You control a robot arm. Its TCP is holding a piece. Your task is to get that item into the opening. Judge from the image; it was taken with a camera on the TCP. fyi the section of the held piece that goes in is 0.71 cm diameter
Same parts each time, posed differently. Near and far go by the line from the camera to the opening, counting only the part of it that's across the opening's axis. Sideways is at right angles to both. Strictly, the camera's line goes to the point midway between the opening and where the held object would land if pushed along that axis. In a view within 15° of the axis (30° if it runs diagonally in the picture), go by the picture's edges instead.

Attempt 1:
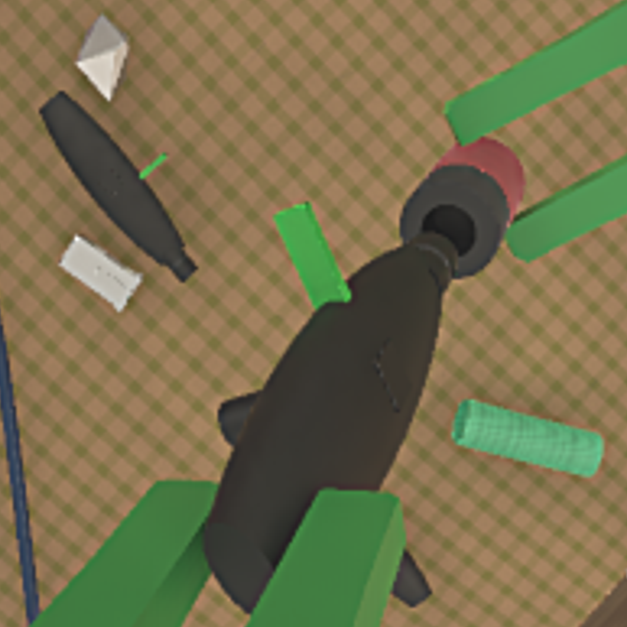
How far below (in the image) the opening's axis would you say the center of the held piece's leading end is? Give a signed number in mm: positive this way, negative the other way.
0.0

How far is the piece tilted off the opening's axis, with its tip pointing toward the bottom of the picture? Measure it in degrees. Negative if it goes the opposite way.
0

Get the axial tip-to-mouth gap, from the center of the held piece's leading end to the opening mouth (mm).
10.2 mm

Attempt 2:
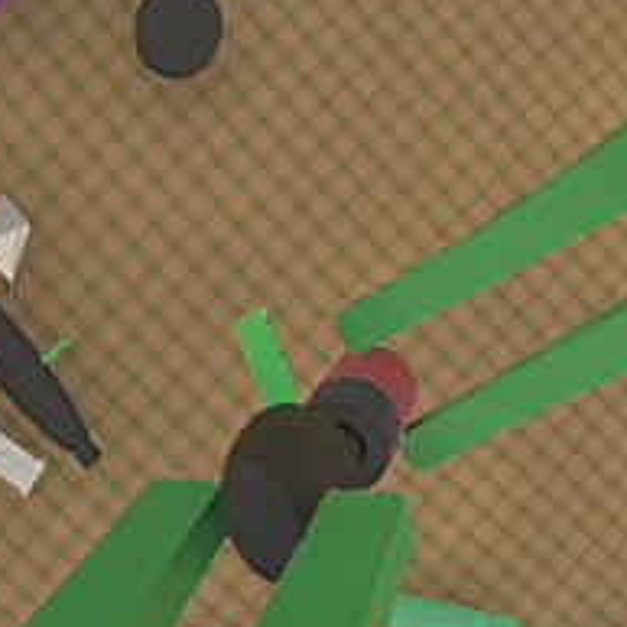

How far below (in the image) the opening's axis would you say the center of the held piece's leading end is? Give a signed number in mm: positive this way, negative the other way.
0.0

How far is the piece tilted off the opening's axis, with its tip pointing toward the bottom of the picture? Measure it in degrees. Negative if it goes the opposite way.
+17

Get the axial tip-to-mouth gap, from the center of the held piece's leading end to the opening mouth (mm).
2.4 mm

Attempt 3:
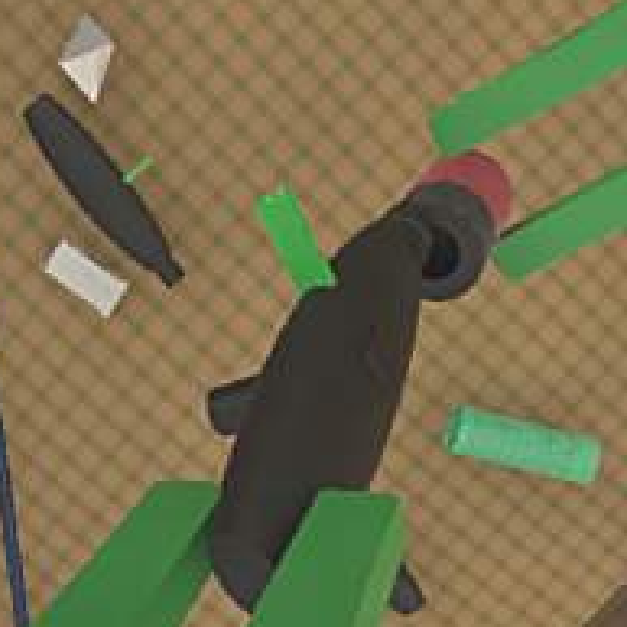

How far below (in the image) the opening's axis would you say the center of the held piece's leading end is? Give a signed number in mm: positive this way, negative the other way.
-4.3

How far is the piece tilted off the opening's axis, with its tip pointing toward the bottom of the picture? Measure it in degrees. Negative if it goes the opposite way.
-4

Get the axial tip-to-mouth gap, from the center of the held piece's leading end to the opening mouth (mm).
2.4 mm

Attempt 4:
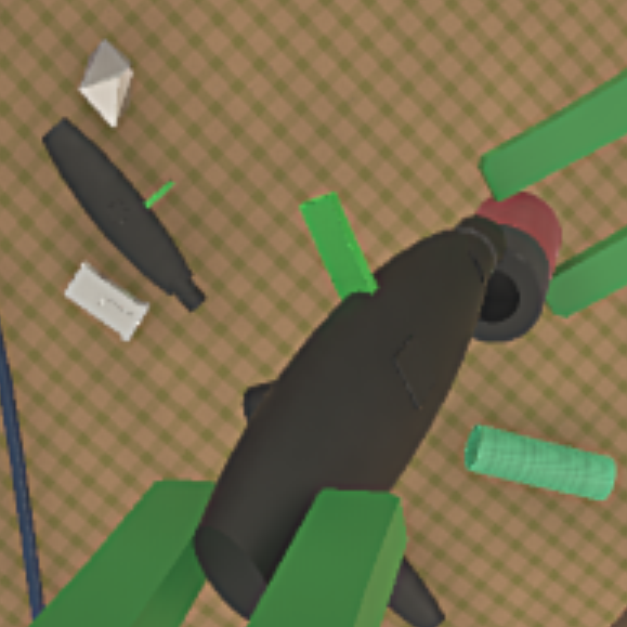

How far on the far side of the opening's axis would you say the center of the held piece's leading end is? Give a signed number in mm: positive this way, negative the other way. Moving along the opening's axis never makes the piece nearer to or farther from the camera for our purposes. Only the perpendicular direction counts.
-8.4

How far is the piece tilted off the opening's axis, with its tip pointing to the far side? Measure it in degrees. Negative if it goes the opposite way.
-5

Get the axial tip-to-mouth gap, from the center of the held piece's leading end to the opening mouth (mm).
4.9 mm

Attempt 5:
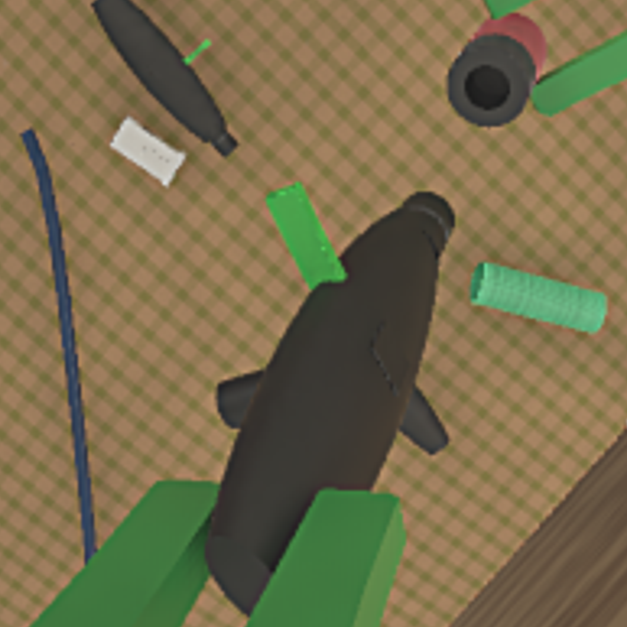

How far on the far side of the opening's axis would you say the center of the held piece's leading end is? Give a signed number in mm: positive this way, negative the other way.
+0.8

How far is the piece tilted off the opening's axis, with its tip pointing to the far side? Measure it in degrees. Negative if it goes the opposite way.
0

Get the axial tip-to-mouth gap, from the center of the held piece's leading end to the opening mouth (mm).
48.5 mm

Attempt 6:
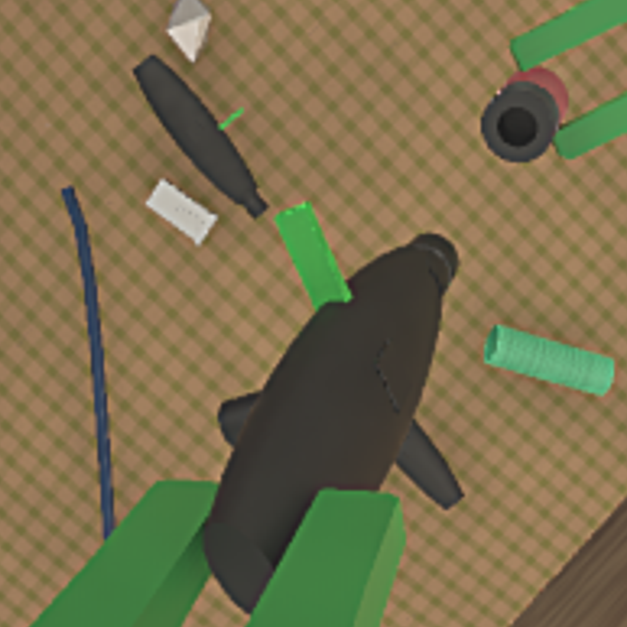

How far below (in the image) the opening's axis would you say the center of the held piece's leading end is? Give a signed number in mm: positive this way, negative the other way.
-0.1

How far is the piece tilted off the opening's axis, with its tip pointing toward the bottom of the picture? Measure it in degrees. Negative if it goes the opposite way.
0

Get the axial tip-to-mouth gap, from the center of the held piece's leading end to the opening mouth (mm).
69.9 mm

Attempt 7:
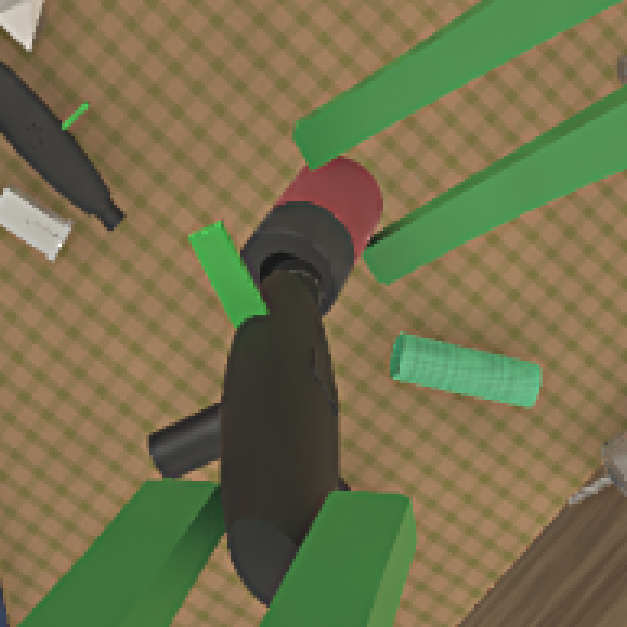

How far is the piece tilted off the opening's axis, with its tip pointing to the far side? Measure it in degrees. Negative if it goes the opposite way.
+19

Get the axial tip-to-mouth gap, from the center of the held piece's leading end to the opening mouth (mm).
1.3 mm

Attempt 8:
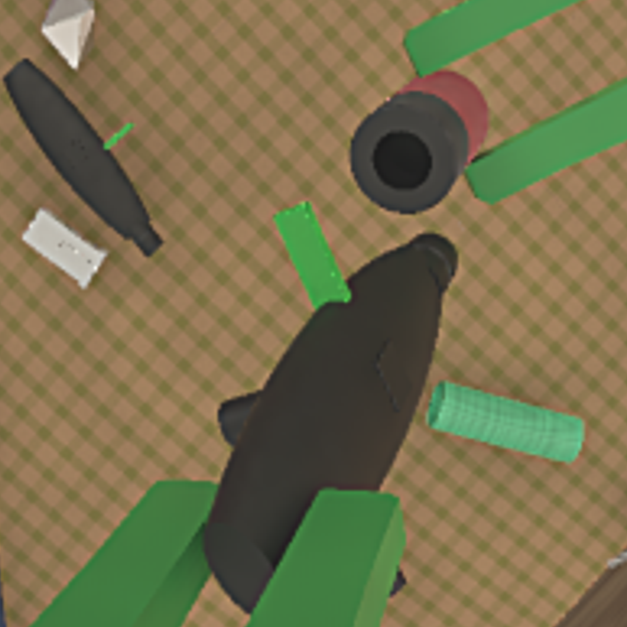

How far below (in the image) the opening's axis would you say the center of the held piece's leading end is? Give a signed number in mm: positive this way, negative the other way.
+12.3

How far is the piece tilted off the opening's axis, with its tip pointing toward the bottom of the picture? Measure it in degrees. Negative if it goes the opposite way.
0

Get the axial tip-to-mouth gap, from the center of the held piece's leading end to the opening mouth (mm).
1.3 mm
